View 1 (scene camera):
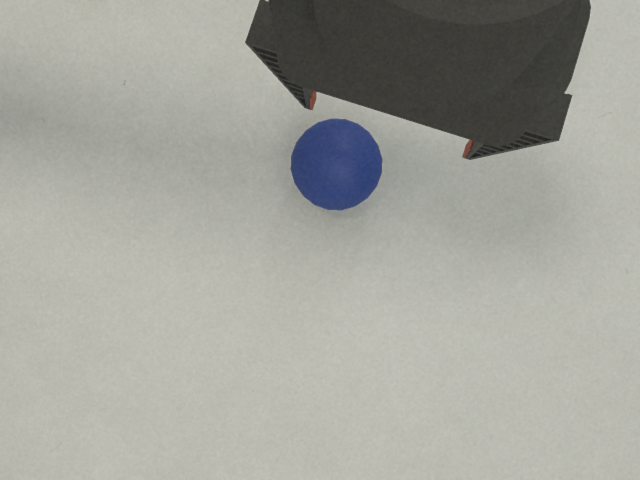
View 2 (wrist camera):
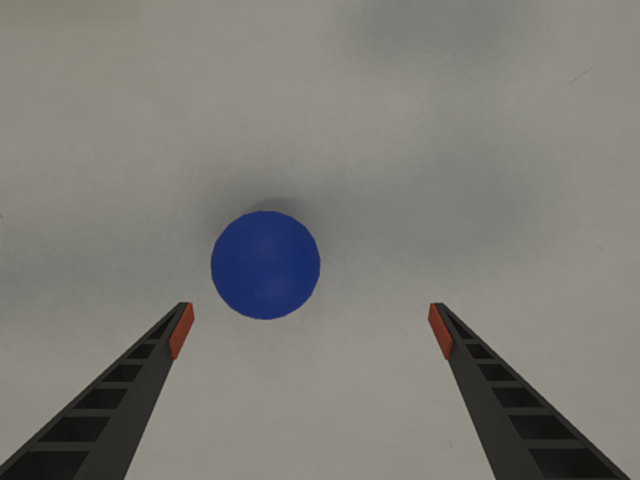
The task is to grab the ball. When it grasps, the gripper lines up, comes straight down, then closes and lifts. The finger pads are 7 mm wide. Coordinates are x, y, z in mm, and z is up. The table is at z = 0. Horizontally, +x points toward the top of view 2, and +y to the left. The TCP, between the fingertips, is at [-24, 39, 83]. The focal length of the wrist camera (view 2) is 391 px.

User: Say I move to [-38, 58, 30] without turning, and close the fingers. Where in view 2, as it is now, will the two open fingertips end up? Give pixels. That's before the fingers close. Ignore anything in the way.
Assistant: [187, 271] and [354, 271]

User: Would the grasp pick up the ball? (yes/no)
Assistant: yes
